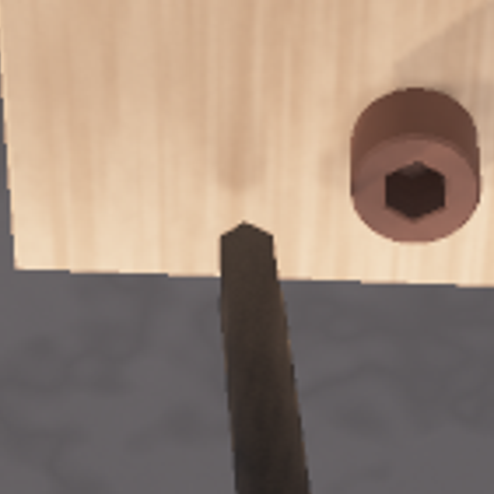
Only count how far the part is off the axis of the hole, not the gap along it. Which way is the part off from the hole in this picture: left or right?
left

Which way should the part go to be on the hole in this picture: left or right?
right

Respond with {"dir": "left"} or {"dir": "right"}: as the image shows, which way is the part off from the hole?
{"dir": "left"}

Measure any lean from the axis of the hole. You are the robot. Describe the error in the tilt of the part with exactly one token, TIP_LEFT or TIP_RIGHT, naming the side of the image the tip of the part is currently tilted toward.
TIP_LEFT

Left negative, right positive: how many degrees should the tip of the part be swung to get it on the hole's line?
5°

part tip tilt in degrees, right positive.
-5

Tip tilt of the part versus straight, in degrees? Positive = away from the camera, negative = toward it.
+9°

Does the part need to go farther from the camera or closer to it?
Closer to the camera, by 4.5 mm.
